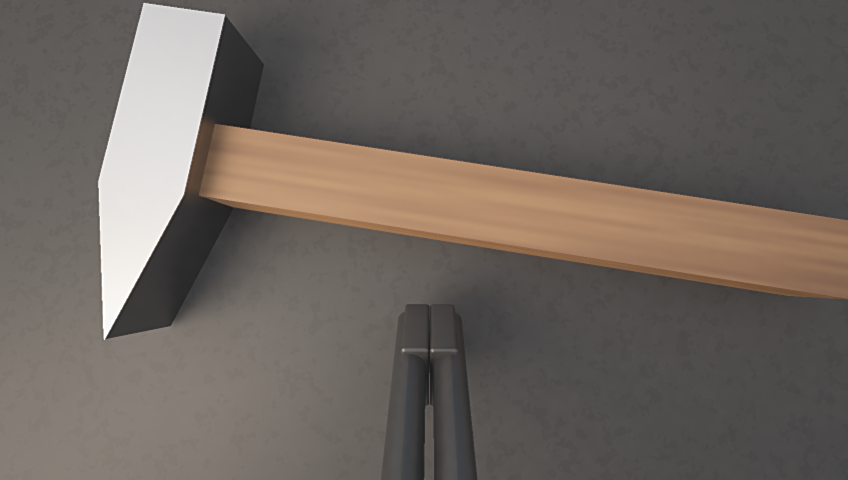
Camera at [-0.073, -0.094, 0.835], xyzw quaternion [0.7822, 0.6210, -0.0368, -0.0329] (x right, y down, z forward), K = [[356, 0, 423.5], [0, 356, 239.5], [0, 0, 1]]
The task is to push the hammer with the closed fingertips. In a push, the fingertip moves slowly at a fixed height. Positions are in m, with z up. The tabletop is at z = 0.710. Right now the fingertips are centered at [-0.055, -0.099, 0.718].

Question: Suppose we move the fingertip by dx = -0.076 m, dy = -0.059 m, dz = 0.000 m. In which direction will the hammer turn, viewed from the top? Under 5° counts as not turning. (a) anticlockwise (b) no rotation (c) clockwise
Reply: a
